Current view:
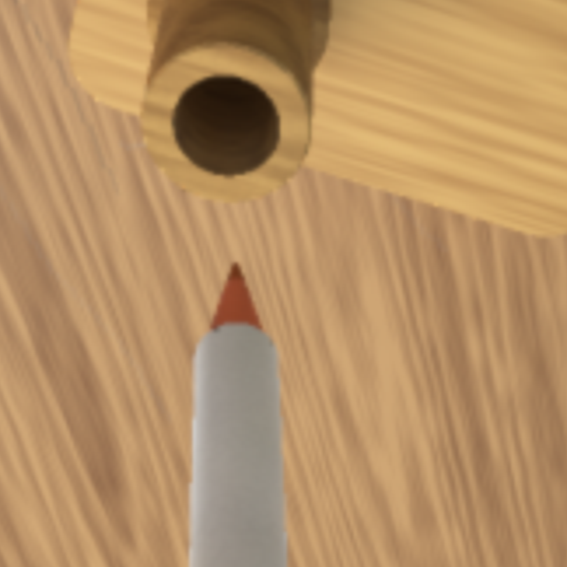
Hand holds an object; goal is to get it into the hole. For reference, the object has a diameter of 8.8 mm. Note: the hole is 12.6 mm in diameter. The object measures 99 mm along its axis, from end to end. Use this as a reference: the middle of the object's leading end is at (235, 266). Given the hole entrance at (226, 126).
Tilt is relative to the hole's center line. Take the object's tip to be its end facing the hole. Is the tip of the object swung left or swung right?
It's swung left.

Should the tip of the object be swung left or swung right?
It should be swung right.

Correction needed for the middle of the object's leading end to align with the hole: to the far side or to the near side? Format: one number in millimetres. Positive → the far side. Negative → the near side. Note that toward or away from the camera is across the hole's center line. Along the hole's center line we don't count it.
-11.8

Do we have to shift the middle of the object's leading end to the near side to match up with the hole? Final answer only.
Yes

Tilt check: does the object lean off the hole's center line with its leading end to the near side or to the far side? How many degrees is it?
Far side, 1°

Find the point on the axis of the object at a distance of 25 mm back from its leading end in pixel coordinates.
(236, 380)

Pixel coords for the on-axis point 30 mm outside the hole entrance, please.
(212, 251)

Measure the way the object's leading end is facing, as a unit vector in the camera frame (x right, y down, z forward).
[-0.10, -0.62, 0.78]

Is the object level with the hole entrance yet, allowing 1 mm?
No

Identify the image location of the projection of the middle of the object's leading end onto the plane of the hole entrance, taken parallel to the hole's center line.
(240, 219)
